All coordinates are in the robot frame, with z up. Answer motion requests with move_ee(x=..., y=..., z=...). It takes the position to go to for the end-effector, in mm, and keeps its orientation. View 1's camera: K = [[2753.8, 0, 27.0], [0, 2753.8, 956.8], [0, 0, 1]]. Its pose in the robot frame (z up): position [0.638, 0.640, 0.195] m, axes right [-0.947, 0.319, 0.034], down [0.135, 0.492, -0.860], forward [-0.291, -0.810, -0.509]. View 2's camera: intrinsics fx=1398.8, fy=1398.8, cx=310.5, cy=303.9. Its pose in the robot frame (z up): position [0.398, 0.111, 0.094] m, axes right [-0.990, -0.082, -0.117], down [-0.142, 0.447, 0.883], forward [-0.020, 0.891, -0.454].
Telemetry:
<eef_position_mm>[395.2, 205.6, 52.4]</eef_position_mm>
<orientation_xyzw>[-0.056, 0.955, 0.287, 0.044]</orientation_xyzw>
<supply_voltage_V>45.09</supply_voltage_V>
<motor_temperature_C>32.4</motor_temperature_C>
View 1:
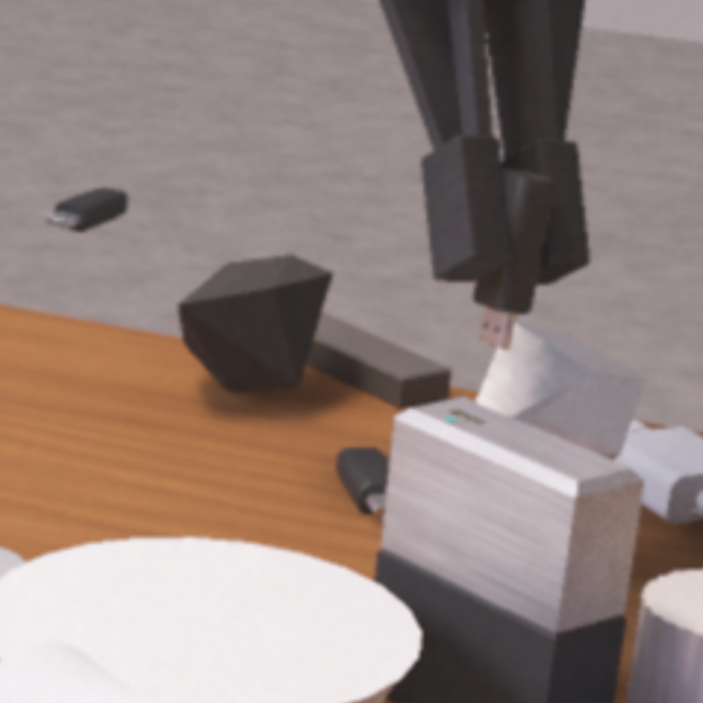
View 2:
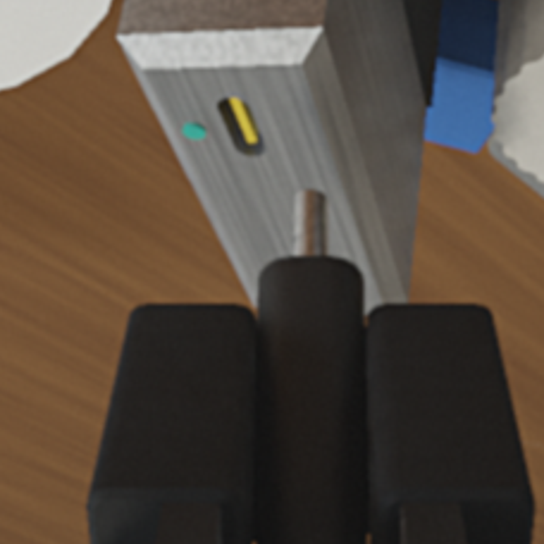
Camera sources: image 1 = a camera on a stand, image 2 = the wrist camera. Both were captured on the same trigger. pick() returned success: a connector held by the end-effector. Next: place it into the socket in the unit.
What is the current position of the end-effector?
[395.2, 205.6, 52.4]

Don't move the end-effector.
move_ee(x=395.2, y=205.6, z=52.4)
